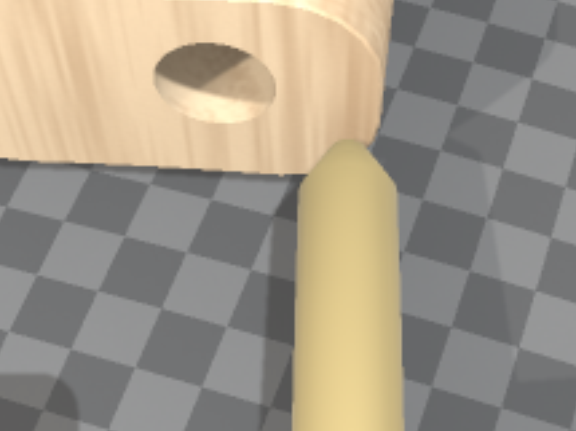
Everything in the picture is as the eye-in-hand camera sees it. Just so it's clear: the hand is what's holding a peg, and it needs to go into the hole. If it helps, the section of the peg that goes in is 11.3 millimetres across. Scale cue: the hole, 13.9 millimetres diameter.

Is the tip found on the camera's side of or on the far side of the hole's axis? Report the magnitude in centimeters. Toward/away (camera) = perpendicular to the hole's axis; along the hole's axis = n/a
0.81 cm to the far side

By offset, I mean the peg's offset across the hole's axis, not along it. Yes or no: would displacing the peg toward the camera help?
Yes

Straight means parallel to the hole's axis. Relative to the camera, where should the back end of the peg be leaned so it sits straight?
Away from the camera

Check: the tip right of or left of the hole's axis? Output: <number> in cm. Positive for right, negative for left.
1.62

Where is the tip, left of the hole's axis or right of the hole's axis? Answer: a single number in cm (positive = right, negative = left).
1.62

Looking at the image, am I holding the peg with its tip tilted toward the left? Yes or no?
Yes

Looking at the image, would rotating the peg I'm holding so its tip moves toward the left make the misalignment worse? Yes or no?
Yes
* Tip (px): (347, 151)
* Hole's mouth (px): (214, 84)
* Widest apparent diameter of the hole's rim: 124 px
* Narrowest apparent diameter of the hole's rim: 78 px
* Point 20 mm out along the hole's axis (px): (184, 230)

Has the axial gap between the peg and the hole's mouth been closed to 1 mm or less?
Yes
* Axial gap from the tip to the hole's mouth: 0.04 cm
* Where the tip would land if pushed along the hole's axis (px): (348, 148)
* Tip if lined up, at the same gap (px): (214, 87)
